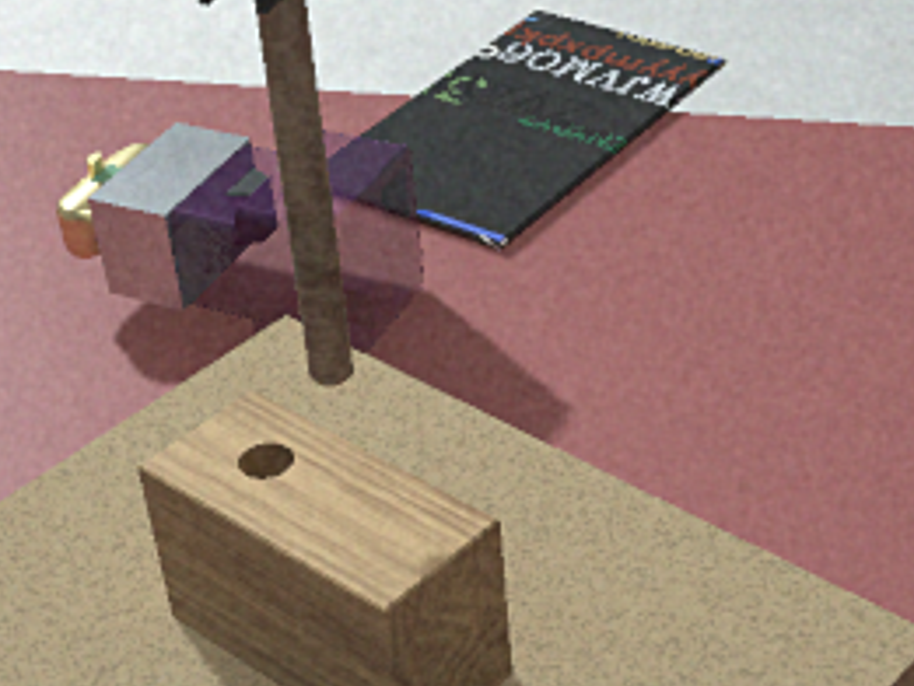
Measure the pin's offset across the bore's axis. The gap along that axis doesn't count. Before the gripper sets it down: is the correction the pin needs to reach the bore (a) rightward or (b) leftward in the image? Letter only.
b
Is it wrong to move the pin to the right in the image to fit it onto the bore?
Yes
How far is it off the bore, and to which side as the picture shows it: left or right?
9 mm to the right
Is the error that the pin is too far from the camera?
No
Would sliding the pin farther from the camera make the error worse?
No
